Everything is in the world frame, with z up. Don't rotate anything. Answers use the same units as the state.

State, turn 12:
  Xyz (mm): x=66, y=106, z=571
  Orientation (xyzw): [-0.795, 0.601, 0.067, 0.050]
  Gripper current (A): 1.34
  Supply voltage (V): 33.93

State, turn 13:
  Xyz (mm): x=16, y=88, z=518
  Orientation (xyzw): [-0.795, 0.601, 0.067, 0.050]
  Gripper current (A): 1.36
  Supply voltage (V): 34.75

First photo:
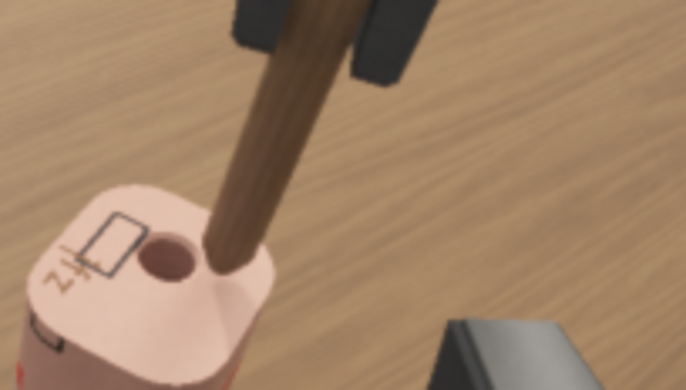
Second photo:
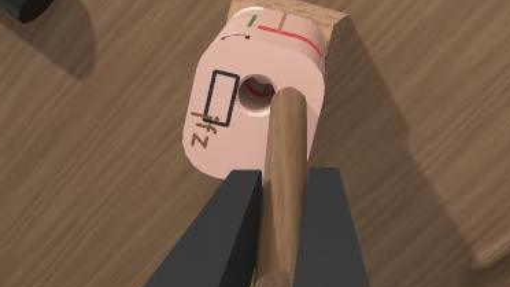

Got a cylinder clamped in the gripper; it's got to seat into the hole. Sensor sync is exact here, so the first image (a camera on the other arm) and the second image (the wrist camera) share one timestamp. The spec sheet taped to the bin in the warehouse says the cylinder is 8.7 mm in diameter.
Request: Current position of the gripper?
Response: x=16, y=88, z=518
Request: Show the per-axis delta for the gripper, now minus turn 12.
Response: x=-50, y=-18, z=-53
